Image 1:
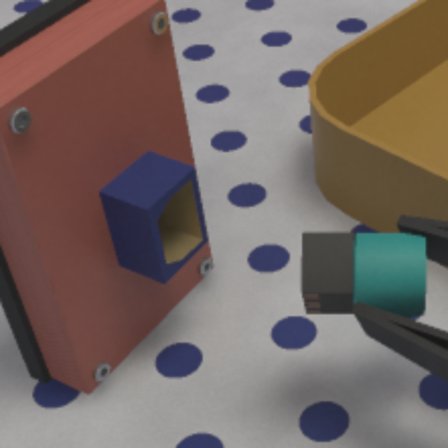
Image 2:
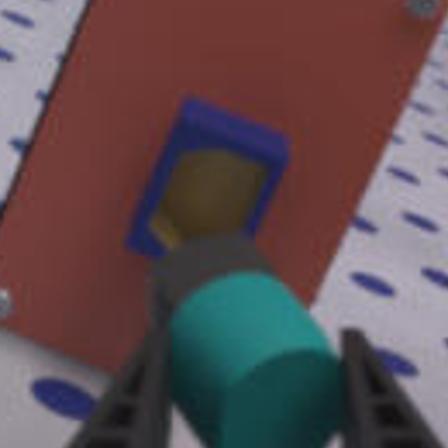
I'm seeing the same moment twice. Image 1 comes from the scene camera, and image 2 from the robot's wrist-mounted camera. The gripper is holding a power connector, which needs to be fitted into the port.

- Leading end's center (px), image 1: (304, 276)
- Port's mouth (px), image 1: (179, 226)
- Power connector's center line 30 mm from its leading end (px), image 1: (422, 276)
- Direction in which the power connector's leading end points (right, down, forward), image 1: [-1.00, 0.00, 0.02]
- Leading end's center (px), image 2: (192, 298)
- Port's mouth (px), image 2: (205, 206)
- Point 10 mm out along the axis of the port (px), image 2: (203, 225)
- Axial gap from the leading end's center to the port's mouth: 39.6 mm
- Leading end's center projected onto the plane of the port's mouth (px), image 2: (203, 211)
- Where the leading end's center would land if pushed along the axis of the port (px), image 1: (180, 229)
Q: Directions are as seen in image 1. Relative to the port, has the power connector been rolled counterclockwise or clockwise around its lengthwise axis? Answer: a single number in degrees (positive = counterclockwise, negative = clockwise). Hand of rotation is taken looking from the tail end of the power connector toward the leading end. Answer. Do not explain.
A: 23
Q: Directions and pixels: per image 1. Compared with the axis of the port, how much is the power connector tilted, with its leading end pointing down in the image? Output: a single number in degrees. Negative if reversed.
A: 21
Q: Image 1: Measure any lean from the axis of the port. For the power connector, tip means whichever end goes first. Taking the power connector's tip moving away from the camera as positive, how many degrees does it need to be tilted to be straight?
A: 20°
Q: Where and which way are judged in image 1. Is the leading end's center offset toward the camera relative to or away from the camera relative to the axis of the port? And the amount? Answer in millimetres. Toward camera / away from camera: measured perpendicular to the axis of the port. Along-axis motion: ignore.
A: Away, 0.8 mm
